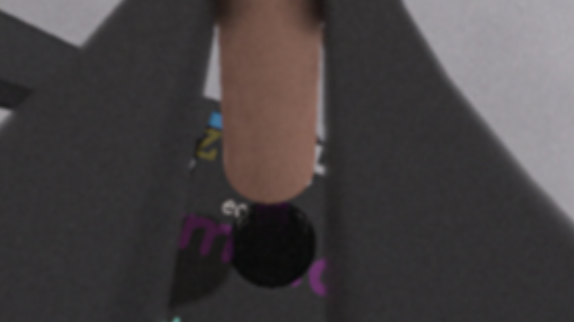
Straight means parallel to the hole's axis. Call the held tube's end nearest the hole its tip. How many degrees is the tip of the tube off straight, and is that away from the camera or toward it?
10°, toward the camera
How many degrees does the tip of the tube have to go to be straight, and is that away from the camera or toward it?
10°, away from the camera
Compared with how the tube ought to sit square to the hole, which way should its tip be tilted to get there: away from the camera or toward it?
Away from the camera
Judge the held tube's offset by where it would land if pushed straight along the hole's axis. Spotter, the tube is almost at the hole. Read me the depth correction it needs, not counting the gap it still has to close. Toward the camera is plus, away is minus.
+4 mm
